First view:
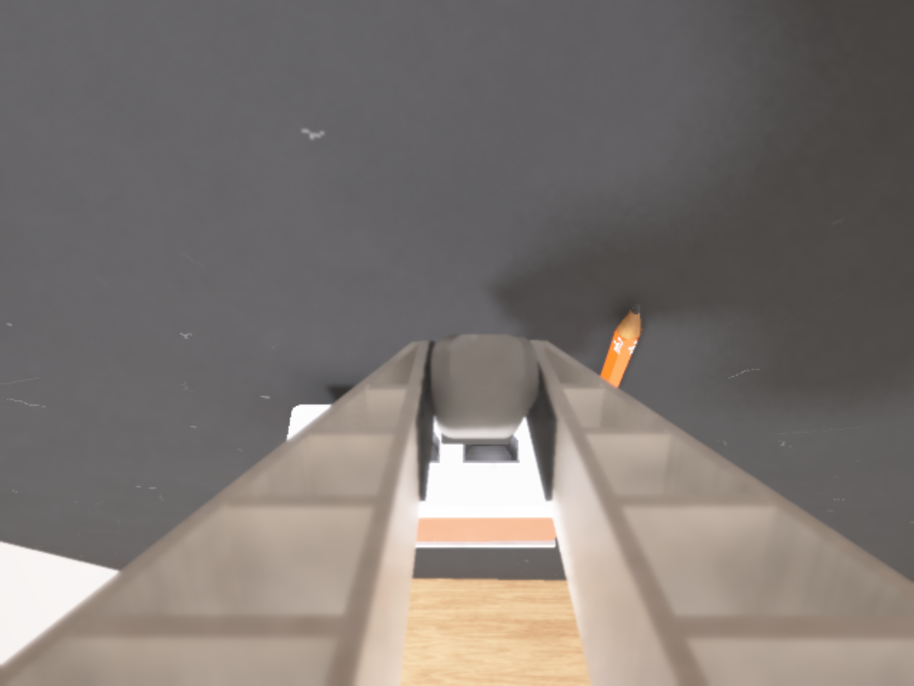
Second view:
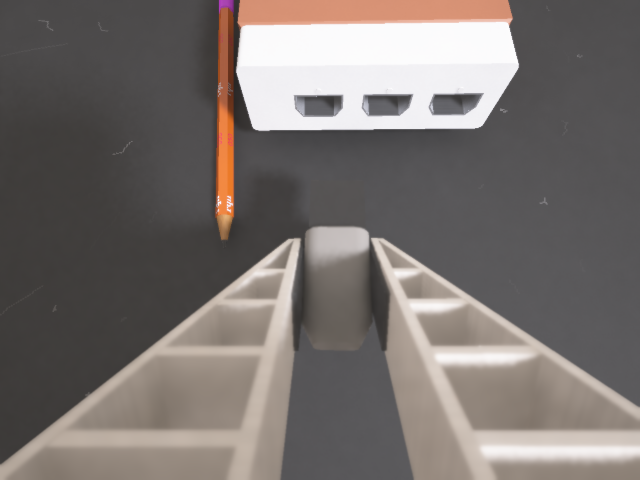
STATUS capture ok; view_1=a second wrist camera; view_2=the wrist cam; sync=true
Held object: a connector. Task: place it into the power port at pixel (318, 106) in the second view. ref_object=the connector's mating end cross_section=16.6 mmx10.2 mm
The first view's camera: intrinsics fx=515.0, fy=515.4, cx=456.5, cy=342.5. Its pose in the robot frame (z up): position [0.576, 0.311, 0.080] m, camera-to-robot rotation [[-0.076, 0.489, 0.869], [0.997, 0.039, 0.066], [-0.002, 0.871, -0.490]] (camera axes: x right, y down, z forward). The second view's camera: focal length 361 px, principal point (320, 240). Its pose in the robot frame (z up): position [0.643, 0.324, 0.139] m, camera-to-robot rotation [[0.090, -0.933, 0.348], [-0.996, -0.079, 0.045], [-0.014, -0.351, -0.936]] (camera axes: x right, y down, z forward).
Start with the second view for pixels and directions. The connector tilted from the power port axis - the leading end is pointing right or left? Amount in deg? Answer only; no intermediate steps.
1.2° right

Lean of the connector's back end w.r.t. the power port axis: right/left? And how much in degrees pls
1.2° left

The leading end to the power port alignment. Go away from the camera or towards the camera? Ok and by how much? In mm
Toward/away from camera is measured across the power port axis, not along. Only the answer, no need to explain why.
8 mm away

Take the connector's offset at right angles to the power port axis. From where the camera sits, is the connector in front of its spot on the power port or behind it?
in front

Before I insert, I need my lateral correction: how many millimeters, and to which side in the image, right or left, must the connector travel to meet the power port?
6 mm, left

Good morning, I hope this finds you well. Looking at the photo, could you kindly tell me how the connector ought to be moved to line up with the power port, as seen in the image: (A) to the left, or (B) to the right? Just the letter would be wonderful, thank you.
A

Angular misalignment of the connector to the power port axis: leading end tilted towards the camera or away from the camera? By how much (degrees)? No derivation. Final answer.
8.3° away

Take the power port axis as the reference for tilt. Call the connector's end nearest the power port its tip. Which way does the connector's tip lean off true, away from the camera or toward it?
Away
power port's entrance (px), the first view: (490, 444)
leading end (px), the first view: (474, 424)
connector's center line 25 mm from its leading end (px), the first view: (479, 399)
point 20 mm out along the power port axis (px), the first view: (493, 423)
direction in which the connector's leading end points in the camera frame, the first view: [-0.01, 0.36, 0.93]
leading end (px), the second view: (336, 189)
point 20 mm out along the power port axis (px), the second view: (318, 149)
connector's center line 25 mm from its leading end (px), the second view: (336, 258)
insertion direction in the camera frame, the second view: [0.00, -0.94, 0.35]
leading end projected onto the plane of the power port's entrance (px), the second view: (334, 90)
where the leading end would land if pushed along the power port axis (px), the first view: (472, 469)
